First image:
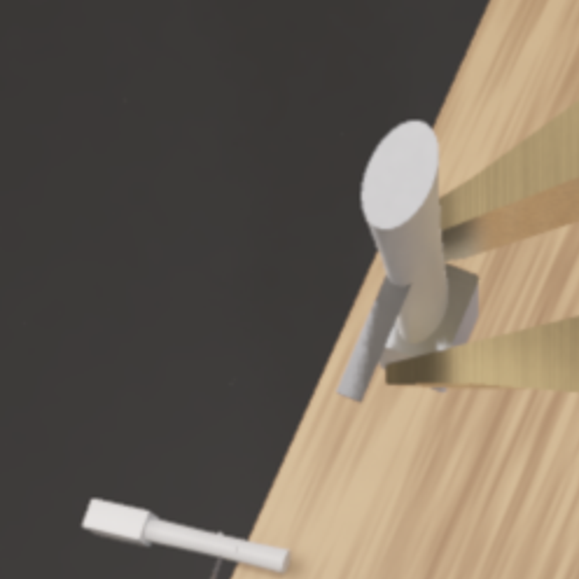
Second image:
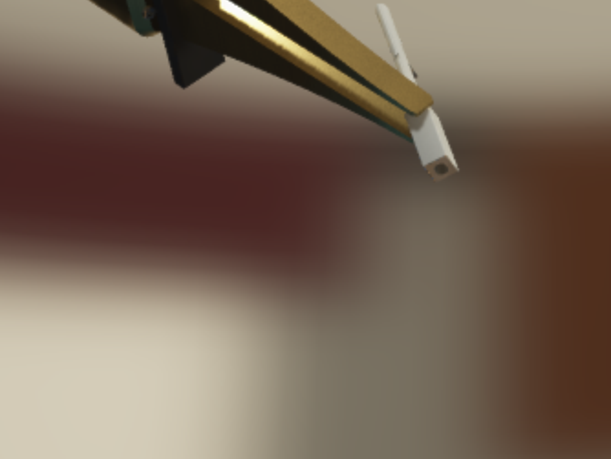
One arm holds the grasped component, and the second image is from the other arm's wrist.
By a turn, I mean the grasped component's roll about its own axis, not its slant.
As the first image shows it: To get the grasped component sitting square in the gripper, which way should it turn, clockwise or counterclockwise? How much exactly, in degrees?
22.9° counterclockwise
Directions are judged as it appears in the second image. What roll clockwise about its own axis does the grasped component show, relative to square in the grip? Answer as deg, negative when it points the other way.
-22.9
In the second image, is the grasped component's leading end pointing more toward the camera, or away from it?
Toward
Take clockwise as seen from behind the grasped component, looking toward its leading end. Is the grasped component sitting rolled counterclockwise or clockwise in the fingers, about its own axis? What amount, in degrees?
22.9° clockwise
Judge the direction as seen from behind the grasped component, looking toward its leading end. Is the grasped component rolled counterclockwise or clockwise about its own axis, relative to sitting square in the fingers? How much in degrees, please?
22.9° clockwise
